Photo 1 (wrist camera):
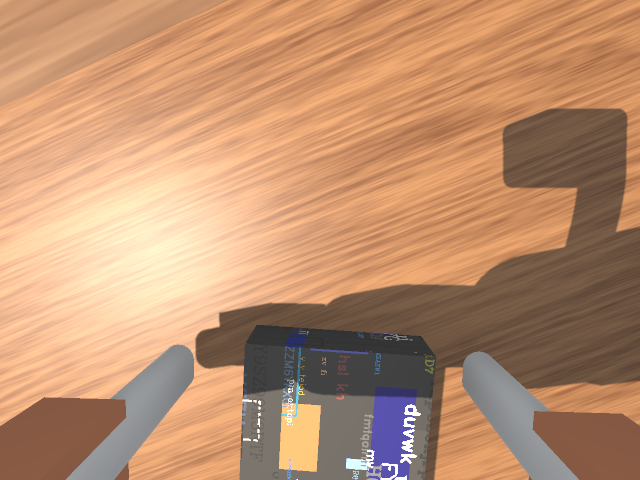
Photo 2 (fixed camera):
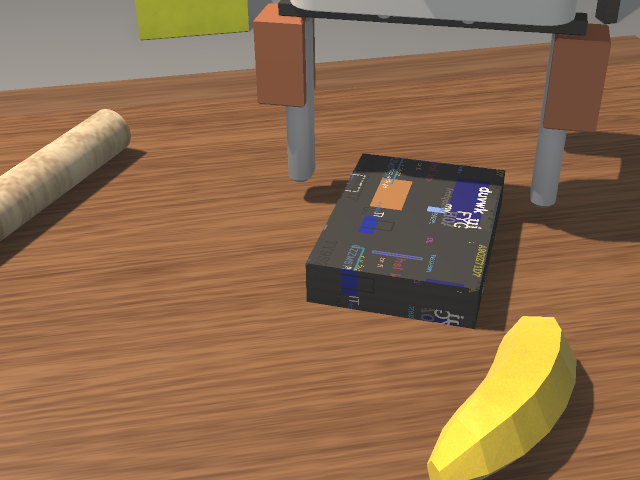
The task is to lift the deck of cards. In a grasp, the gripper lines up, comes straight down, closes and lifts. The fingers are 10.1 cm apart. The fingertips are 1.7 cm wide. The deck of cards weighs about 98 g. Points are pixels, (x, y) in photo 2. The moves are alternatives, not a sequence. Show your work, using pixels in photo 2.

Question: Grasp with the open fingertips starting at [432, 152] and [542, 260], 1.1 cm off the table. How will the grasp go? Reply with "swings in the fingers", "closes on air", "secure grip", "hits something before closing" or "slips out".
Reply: Way in: clear.
The fingers overlap it by 0.8 cm from their tips.
They meet a corner or a slope.
That's too steep for friction to hold.
Answer: slips out

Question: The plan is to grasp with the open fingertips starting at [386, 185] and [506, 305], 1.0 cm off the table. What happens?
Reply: Way in: a finger hits the deck of cards at [395, 162].
Answer: A finger hits the deck of cards on the way in.

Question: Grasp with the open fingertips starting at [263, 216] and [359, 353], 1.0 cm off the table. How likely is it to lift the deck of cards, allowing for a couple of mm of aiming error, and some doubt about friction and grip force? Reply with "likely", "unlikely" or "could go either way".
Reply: Way in: clear.
The fingers overlap it by 0.9 cm from their tips.
They only catch its edge, so the first finger pushes it aside.
Answer: unlikely

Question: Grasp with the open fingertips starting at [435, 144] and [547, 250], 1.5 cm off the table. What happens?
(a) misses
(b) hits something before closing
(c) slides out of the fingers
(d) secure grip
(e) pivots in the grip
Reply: Way in: clear.
The fingers overlap it by 0.4 cm from their tips.
They meet a corner or a slope.
That's too steep for friction to hold.
Answer: c

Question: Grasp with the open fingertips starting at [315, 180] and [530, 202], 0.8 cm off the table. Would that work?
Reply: Way in: clear.
The fingers overlap it by 1.1 cm from their tips.
Width at the pads: 6.7 cm
Once gripped, the pads press on it head-on.
Weight: about 98 g
Center of mass: [412, 231], 4.0 cm horizontally from the middle of where it's gripped
The pads can hold that.
Answer: Yes
